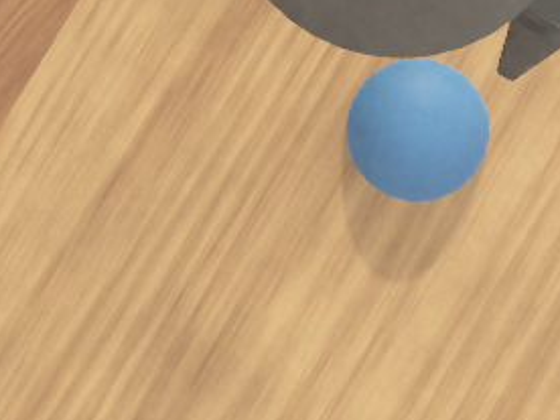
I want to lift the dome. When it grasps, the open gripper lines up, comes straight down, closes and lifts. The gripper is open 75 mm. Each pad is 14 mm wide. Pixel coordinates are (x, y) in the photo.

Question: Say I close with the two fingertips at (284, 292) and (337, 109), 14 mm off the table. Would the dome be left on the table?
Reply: Yes
